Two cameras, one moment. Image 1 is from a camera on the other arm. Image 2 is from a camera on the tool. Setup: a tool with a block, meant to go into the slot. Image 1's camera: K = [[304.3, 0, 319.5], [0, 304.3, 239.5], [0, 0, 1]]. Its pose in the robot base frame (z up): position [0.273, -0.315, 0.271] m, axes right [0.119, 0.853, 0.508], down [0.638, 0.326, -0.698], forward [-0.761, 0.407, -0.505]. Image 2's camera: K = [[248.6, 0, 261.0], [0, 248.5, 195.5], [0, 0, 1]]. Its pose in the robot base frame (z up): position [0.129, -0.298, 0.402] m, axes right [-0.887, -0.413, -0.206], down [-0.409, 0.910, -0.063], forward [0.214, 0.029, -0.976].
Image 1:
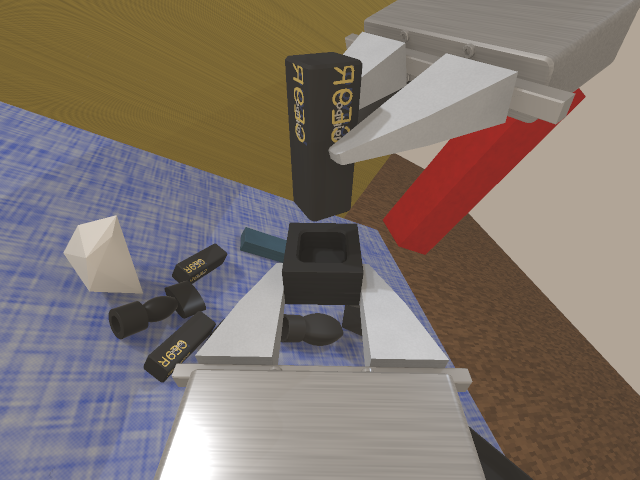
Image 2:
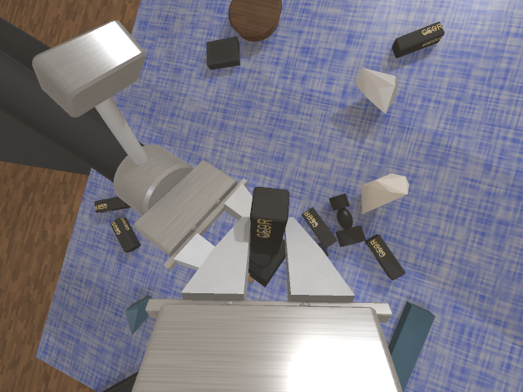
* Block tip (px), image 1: (321, 205)
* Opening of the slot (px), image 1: (323, 244)
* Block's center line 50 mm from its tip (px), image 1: (322, 91)
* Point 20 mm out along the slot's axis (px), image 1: (323, 212)
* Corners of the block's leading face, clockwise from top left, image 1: (294, 201), (329, 191), (349, 210), (312, 222)
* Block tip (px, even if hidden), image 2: (265, 241)
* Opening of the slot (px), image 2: (261, 249)
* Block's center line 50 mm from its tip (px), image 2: (269, 211)
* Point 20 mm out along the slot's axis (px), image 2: (261, 240)
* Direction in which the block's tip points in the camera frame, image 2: [-0.03, 0.52, 0.86]
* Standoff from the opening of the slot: 21.8 mm
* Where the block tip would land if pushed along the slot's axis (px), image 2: (264, 250)
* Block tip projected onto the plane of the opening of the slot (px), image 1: (321, 241)
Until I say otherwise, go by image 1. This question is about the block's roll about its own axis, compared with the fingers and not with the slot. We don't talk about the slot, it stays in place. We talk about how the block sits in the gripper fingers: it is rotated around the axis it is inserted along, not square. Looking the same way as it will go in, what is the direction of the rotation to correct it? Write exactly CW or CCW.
CCW
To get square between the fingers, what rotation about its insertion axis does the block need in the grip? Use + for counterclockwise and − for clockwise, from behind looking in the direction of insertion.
5°
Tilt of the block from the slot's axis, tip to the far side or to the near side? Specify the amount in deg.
0°
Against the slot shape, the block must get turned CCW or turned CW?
CW
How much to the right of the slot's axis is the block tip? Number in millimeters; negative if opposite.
-0.9
